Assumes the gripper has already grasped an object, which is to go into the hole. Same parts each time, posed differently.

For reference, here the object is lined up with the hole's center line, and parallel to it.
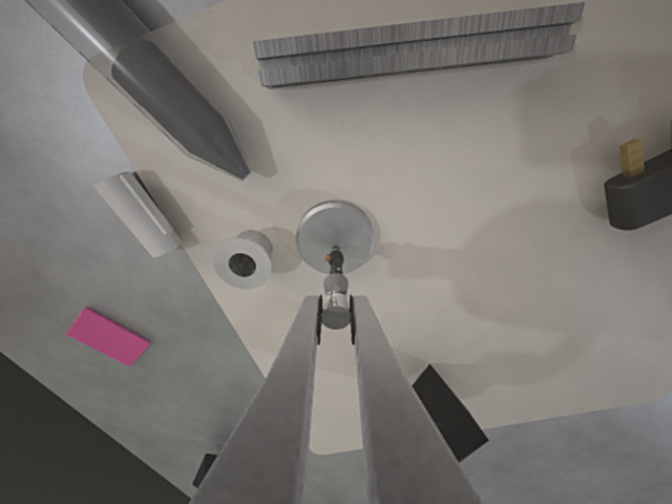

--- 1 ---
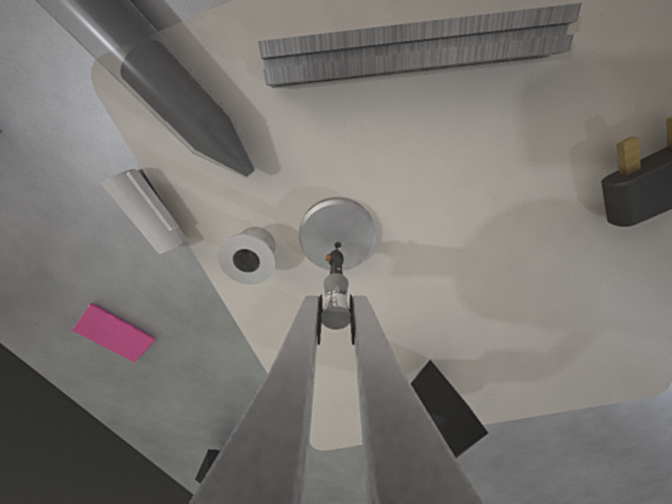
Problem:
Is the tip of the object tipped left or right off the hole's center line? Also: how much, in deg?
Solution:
0°
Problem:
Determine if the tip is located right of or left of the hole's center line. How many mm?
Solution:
1.3 mm left
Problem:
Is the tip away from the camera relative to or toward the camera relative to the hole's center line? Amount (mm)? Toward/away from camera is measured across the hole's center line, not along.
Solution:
0.7 mm away

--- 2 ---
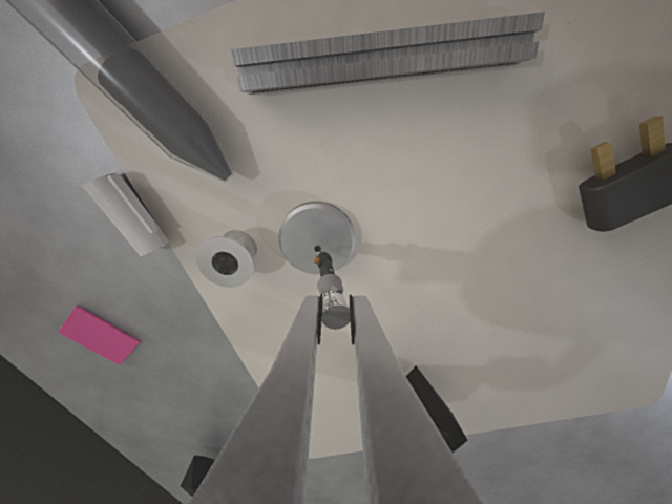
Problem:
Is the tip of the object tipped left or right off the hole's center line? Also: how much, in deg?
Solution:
9° left
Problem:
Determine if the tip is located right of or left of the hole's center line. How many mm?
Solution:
3.2 mm right
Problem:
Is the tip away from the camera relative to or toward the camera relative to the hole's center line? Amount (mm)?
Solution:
0.7 mm toward

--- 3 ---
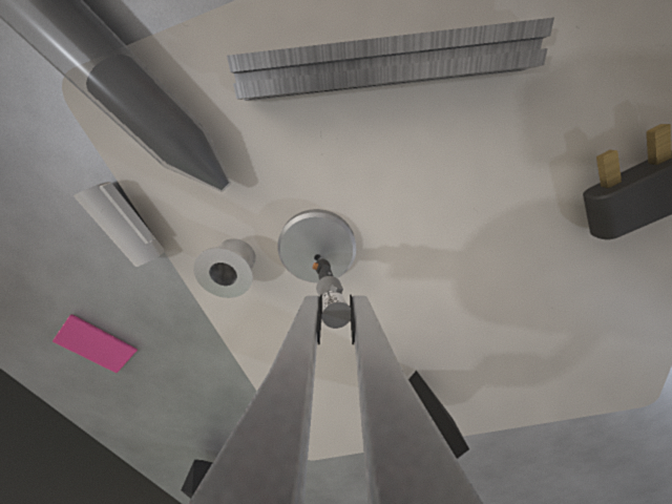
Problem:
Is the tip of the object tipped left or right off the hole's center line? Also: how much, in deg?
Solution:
8° left
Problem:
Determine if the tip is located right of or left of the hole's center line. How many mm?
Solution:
2.0 mm right
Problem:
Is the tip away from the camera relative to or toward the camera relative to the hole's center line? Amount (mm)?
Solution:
0.7 mm away

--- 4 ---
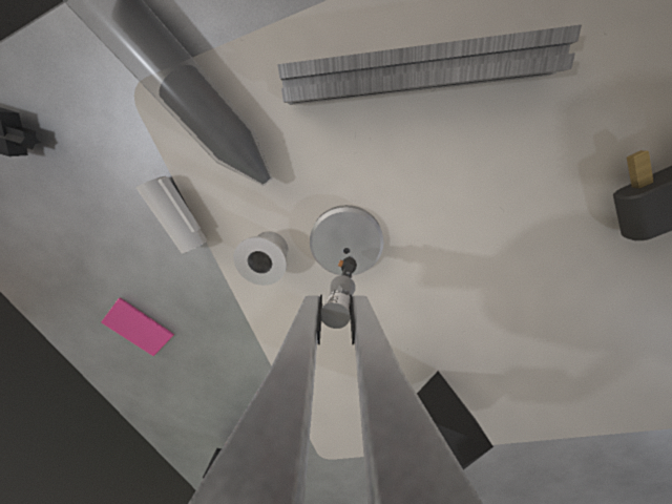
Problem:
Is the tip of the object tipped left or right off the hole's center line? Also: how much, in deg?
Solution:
5° right
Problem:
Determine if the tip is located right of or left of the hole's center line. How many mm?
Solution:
2.8 mm right
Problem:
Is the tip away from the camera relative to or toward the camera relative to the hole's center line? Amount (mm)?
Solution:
0.4 mm toward

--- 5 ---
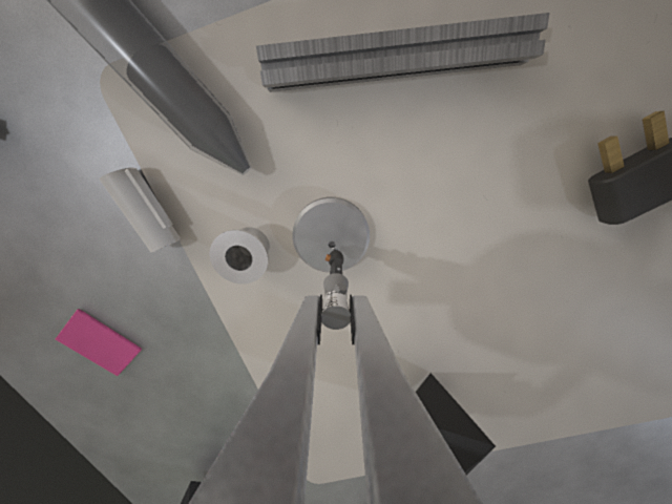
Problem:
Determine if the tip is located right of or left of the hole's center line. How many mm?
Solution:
2.4 mm right
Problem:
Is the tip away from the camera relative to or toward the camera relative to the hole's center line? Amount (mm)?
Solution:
1.8 mm away

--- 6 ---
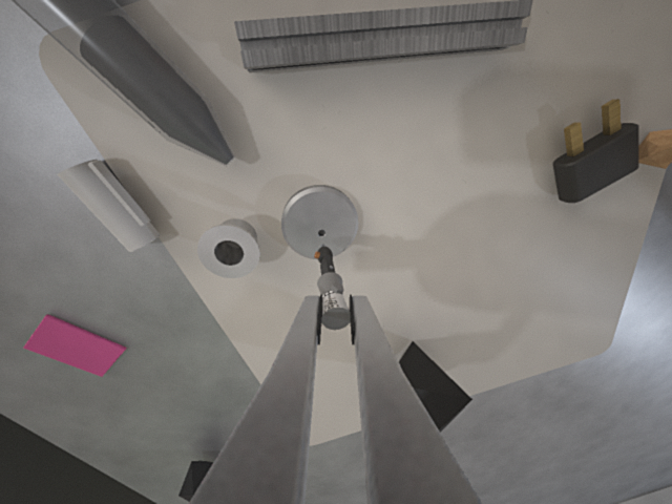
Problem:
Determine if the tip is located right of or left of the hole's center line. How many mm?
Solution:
0.9 mm left
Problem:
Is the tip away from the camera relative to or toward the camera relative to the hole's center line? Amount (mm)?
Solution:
4.0 mm away

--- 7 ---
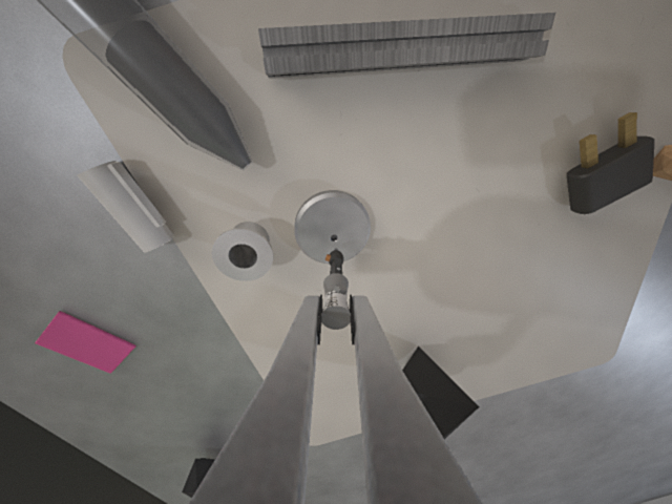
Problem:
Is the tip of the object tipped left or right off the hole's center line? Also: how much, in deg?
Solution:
7° right
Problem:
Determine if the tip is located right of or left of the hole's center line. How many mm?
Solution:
0.9 mm left
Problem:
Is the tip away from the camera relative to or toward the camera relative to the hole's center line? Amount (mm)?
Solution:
3.8 mm away
